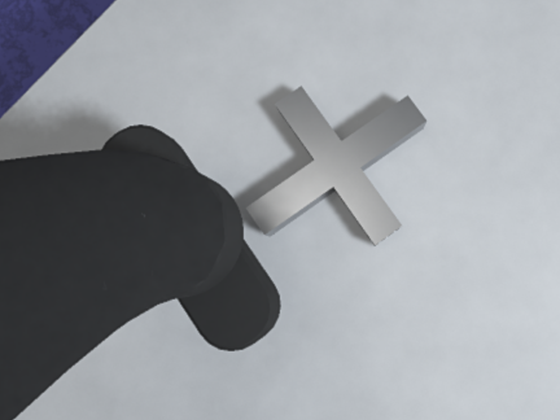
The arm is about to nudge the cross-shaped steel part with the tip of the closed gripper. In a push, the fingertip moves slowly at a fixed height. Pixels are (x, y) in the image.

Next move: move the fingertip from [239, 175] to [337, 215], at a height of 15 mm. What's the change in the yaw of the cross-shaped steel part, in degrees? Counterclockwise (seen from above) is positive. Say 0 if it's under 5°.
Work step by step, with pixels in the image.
In the image, it goes mostly right.
The center of mass is at [338, 166].
The push's line passes below the center of mass.
Pushing right, below the center of mass, turns it counterclockwise.
Answer: 39
